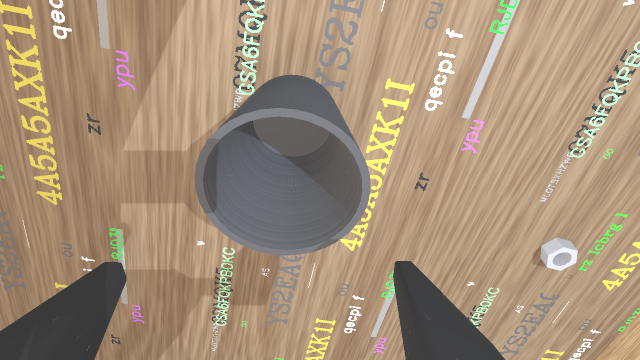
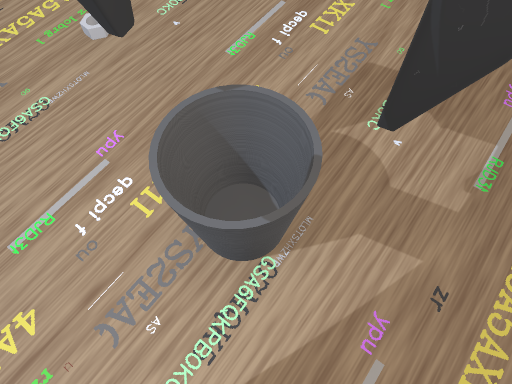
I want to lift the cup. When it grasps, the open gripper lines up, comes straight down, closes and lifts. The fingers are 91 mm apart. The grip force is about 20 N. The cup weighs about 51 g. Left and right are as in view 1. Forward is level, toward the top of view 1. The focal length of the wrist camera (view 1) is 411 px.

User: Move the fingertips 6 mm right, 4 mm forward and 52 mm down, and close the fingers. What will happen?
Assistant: It's held firmly, and lifts cleanly.

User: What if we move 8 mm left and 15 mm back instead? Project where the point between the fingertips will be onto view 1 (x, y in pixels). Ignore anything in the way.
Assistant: (238, 299)
